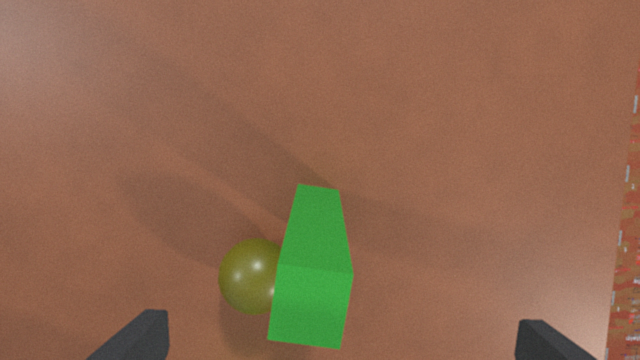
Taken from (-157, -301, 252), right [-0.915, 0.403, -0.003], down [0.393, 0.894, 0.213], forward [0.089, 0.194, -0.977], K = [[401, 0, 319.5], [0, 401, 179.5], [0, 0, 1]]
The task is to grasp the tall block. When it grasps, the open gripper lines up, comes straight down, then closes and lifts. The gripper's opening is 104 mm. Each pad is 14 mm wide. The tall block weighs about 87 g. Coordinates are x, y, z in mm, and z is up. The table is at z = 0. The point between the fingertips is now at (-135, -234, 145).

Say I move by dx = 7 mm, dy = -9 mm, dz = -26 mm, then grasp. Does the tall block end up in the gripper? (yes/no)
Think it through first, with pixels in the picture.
Open fingertips: (166, 272) and (455, 280)
Their height above the table: 118 mm
Way in: clear.
The fingers overlap it by 5 mm from their tips.
Width at the pads: 27 mm
Once gripped, the pads press on it head-on.
Weight: about 87 g
Center of mass: (313, 243), 10 mm horizontally from the middle of where it's gripped
The pads can hold that.
Answer: yes

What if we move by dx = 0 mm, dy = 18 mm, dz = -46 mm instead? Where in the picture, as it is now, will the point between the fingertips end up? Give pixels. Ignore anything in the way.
(353, 304)

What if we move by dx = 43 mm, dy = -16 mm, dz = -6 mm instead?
(197, 328)
